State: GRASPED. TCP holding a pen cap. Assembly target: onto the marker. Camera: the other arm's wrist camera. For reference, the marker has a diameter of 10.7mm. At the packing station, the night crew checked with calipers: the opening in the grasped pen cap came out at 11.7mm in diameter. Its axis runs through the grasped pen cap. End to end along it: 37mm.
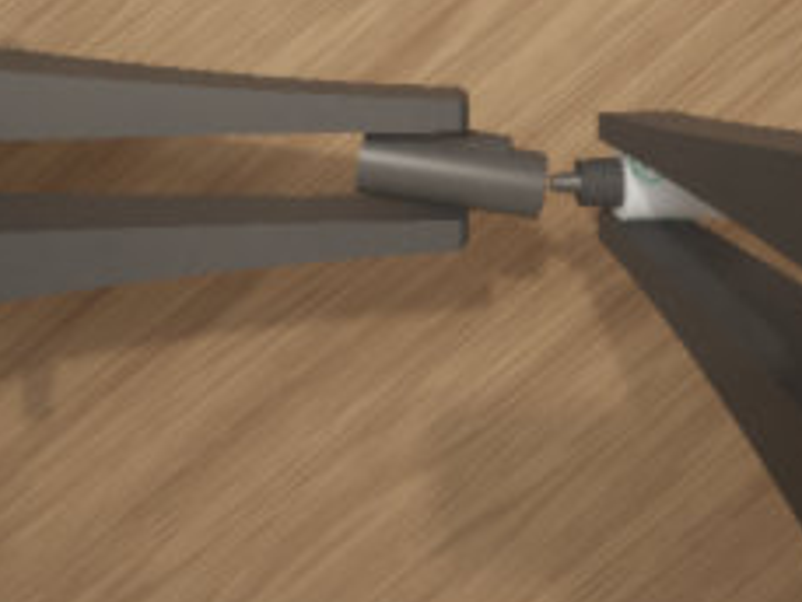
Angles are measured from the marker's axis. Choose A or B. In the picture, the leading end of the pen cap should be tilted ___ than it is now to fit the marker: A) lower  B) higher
B
